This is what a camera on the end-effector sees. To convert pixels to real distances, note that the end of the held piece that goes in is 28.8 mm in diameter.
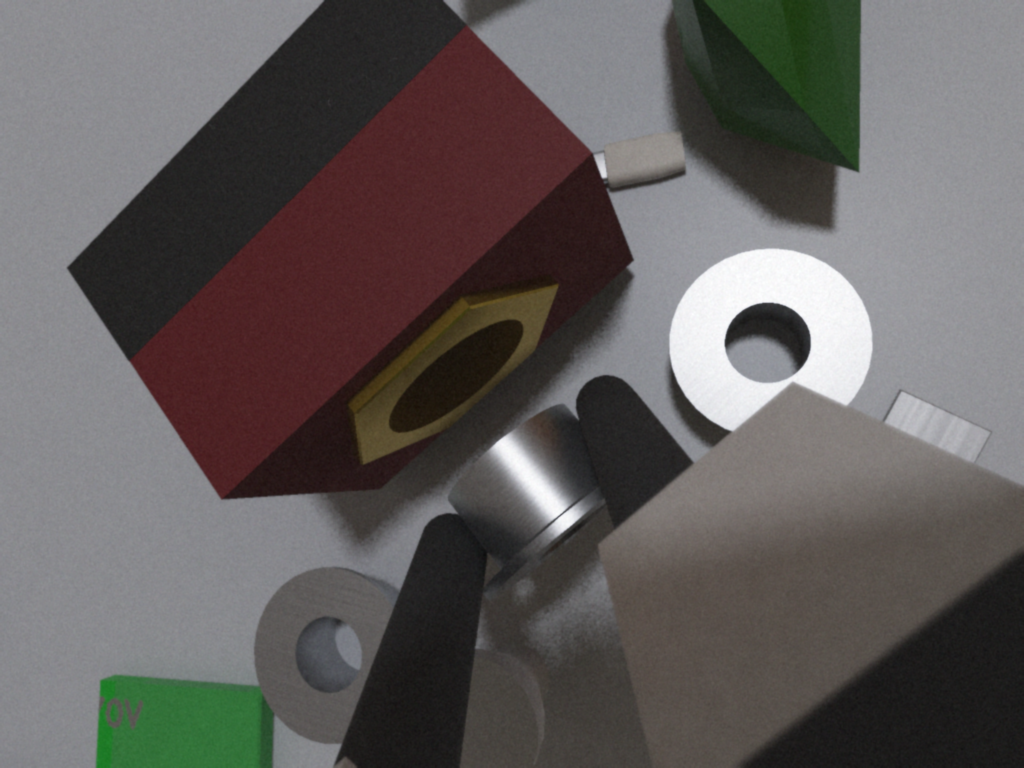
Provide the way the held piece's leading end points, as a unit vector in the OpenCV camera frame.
[-0.62, -0.74, 0.26]
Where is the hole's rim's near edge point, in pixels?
(440, 355)
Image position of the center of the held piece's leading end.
(508, 453)
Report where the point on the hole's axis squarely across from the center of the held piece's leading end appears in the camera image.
(514, 447)
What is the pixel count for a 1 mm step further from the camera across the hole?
1.5
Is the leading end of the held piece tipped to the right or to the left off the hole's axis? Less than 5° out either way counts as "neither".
neither
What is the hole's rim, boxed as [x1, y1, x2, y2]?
[389, 319, 523, 432]
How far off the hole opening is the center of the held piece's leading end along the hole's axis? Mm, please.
17.8 mm
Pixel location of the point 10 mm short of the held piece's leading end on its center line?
(541, 494)
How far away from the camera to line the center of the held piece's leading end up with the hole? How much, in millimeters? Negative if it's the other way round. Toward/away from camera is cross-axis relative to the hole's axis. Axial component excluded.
-0.7
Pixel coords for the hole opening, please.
(458, 377)
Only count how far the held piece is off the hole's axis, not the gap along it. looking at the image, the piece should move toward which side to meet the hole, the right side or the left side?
the right side
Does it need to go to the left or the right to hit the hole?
right
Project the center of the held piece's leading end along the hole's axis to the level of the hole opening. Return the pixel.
(452, 384)
